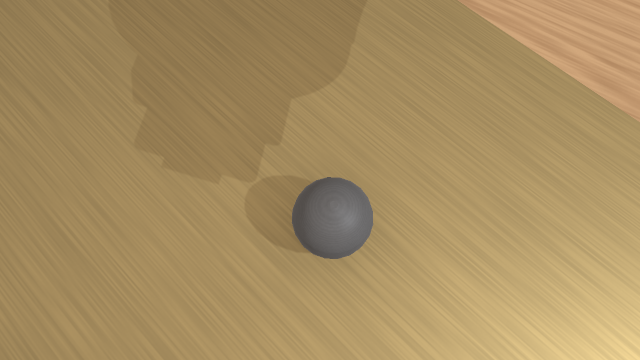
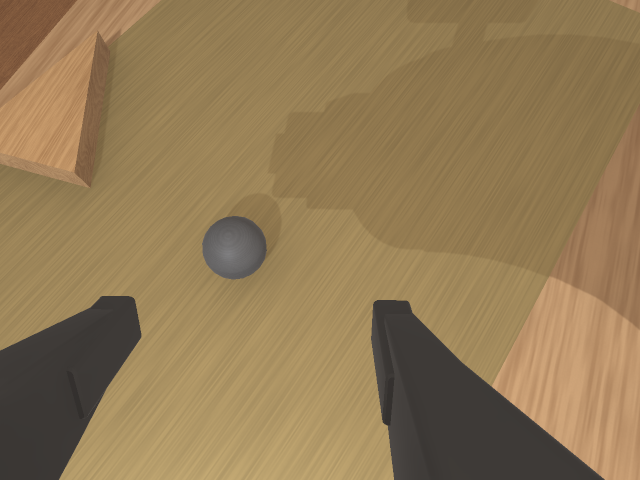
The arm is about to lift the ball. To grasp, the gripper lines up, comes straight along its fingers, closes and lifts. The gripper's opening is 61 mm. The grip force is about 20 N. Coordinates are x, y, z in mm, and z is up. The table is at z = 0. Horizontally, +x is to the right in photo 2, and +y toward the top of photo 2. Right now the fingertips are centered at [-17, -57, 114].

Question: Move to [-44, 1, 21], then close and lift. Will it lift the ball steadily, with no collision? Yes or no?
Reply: Yes
